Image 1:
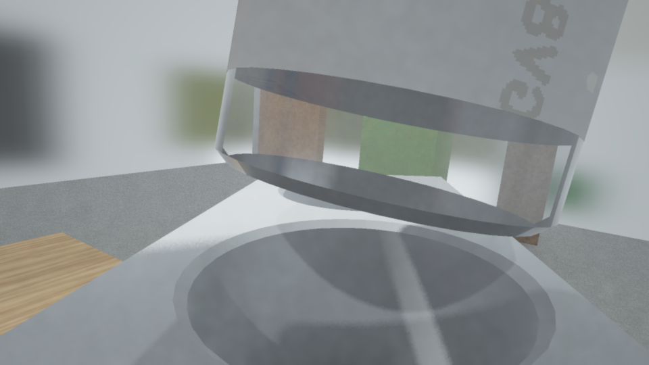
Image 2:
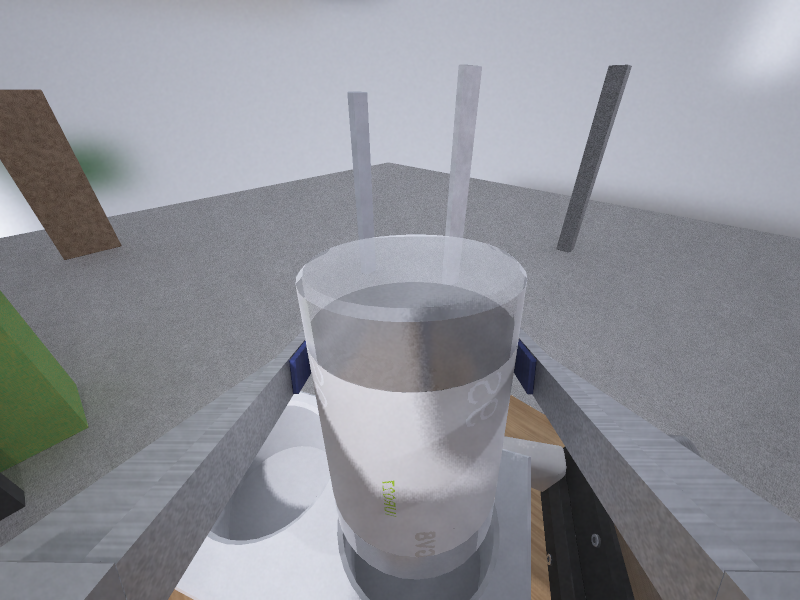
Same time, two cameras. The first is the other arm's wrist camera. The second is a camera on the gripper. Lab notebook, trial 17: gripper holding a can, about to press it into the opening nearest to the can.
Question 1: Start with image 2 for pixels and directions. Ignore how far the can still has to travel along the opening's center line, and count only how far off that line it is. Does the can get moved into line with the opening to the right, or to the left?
right
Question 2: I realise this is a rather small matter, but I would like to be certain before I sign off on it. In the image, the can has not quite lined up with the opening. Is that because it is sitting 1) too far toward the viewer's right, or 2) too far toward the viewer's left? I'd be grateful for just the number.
2
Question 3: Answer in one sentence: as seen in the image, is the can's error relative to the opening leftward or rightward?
Its error is leftward.
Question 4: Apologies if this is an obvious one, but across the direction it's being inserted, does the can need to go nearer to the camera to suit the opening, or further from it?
nearer
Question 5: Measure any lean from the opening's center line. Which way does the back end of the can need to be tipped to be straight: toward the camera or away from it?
The back end needs to be tipped toward the camera.
